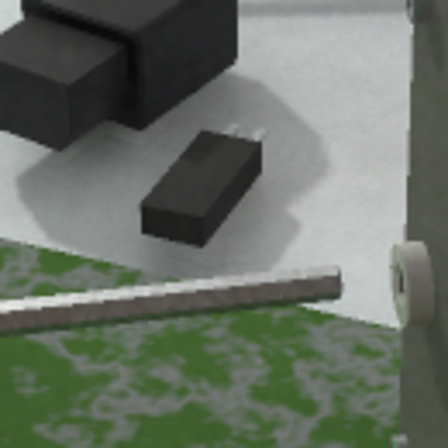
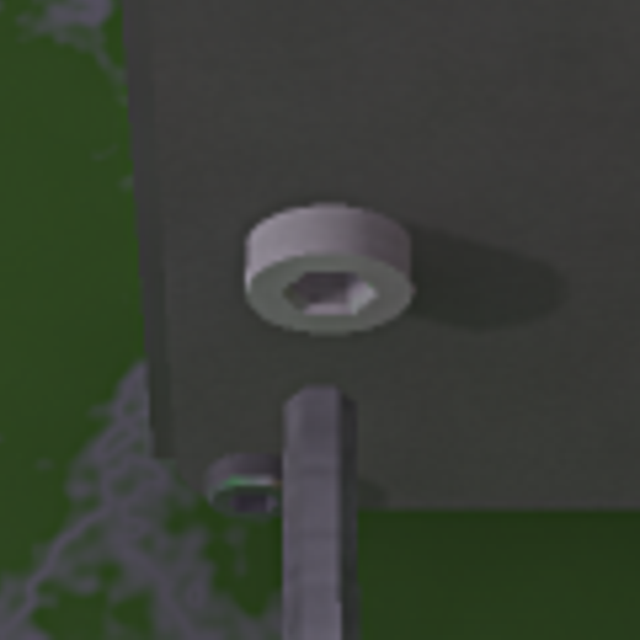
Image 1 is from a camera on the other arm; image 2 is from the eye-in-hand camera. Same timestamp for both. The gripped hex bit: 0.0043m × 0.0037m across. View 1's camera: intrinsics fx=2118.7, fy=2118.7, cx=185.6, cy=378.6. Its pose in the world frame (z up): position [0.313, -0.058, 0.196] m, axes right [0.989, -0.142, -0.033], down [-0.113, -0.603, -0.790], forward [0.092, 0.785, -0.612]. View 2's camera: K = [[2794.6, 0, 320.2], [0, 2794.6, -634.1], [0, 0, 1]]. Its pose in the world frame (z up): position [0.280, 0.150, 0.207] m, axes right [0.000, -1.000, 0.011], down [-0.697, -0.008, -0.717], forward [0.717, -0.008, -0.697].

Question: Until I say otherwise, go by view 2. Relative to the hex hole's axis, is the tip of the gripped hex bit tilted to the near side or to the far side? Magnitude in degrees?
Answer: 0 degrees
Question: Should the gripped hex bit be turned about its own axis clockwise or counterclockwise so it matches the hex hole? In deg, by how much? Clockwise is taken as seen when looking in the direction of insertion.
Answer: Hard to tell from this view: somewhere between 10 degrees clockwise and 18 degrees counterclockwise. I'd look again from closer, or from another side.
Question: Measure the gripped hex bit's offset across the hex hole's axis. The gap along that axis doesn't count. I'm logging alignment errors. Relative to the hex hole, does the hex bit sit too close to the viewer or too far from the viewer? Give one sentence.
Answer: It sits too close to the viewer.
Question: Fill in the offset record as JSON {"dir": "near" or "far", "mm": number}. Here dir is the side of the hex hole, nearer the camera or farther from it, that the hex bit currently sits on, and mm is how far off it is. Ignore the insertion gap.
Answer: {"dir": "near", "mm": 1.1}
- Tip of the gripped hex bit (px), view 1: (339,282)
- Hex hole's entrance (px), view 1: (399,285)
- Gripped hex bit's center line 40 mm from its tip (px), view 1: (10,318)
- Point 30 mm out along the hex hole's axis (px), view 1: (154,312)
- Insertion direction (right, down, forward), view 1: [0.99, -0.11, 0.09]
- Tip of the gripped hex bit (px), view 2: (320,399)
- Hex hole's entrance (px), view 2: (329,293)
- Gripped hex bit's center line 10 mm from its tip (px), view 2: (320,568)
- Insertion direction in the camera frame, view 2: [0.00, -0.70, 0.72]
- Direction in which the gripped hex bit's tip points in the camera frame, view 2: [0.00, -0.70, 0.72]
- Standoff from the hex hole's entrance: 7.3 mm
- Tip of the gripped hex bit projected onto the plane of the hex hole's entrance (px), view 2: (320,285)
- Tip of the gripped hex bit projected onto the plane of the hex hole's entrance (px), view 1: (398,275)
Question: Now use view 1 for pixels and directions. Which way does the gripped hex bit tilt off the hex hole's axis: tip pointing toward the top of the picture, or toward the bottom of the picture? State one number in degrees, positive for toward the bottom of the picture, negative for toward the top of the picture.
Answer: 0
